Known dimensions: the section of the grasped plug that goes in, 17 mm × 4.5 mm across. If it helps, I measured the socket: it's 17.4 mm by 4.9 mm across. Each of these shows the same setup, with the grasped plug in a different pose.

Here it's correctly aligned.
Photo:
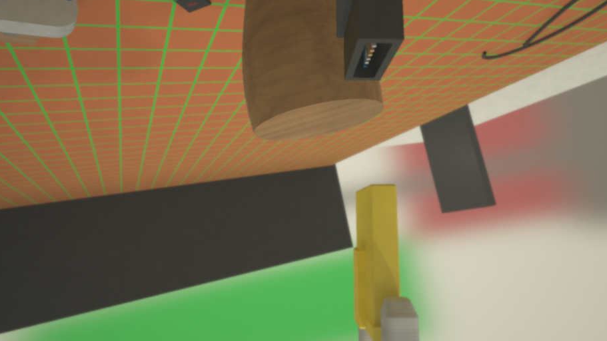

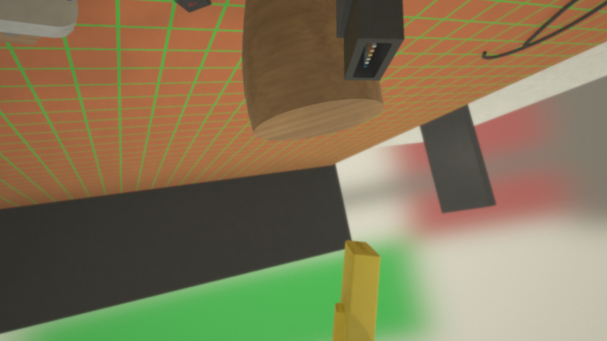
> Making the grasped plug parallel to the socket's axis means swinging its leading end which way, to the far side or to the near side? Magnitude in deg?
3° to the far side
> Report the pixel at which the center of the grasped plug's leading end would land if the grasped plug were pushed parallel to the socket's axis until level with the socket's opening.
(357, 62)
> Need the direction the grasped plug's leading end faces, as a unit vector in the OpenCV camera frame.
[0.09, -0.99, 0.11]

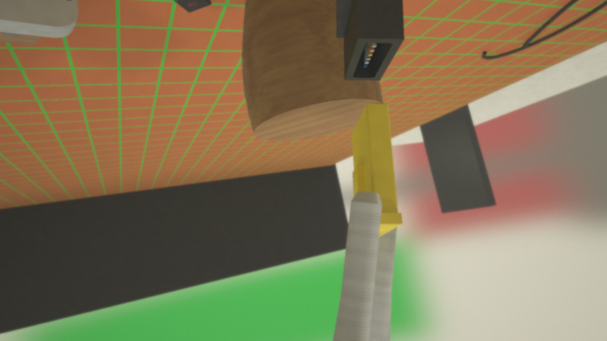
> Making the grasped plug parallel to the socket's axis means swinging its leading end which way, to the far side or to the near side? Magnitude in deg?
10° to the near side
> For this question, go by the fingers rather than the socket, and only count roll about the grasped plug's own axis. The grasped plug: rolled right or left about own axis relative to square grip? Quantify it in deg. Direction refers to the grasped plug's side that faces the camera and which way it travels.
24° right
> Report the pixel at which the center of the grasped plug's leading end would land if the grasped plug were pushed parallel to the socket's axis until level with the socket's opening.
(367, 79)
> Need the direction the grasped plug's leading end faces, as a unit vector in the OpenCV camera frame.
[-0.01, -0.94, 0.34]

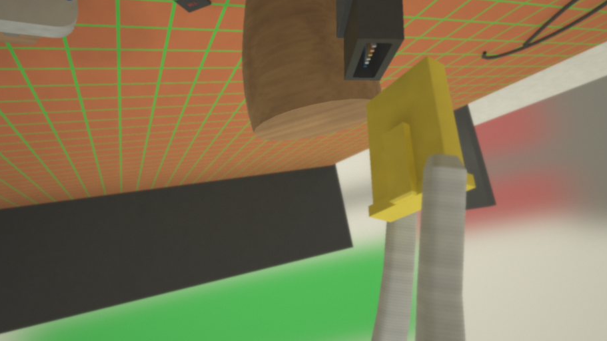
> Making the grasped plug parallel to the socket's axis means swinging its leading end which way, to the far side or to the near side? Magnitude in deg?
19° to the near side
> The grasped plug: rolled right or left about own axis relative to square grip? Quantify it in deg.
29° right
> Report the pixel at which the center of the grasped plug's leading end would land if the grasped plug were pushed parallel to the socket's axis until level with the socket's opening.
(400, 58)
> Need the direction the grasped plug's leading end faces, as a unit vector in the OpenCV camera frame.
[0.02, -0.87, 0.50]

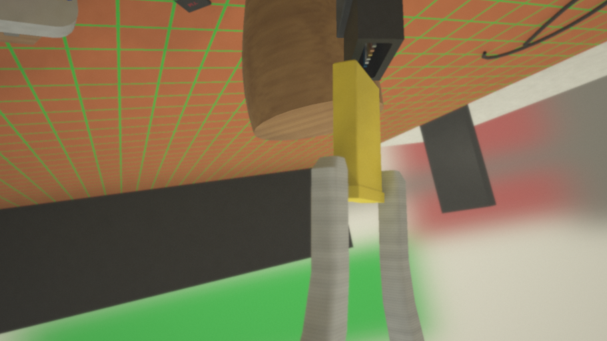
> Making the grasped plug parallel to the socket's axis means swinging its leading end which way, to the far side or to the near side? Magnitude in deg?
0°
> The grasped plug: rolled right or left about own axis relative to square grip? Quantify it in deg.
13° right
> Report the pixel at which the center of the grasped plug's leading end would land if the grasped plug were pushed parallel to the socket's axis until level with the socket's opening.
(357, 61)
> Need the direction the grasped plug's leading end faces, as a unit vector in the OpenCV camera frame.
[0.00, -0.98, 0.18]

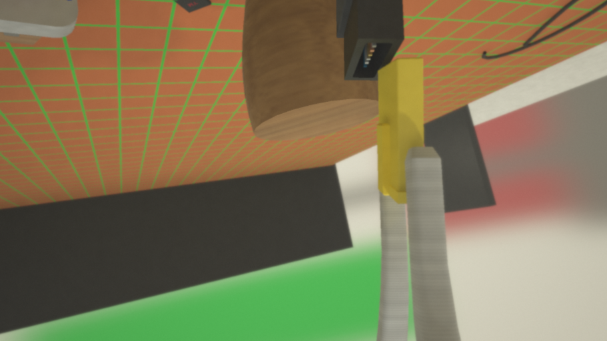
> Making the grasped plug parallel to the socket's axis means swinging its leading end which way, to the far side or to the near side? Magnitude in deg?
15° to the far side
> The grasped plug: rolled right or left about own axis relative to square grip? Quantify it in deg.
0°
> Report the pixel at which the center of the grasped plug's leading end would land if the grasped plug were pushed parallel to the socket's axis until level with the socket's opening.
(397, 52)
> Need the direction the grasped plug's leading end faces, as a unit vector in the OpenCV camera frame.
[-0.03, -1.00, -0.09]

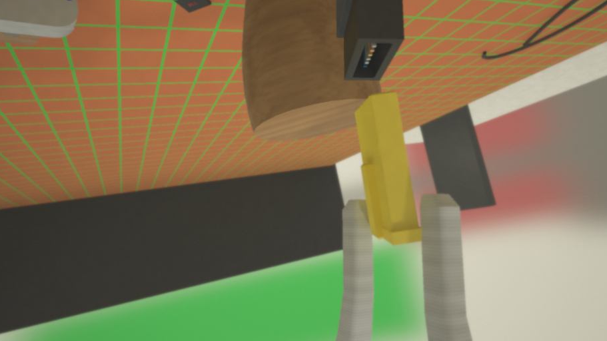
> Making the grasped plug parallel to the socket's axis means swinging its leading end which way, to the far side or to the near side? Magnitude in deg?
8° to the far side
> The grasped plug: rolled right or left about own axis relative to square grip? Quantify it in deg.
28° left
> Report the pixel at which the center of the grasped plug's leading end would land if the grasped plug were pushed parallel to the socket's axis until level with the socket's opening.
(371, 52)
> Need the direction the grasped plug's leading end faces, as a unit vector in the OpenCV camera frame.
[-0.15, -0.99, 0.07]
